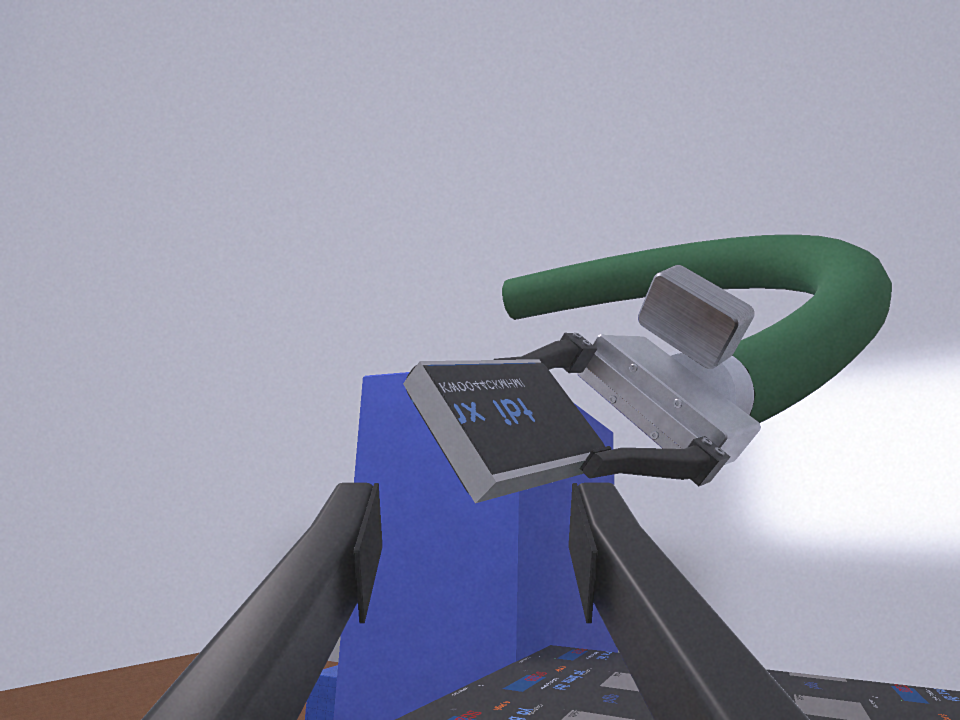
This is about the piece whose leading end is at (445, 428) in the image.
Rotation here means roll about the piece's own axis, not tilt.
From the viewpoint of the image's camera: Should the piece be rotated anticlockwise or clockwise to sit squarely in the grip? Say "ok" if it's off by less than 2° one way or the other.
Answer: anticlockwise
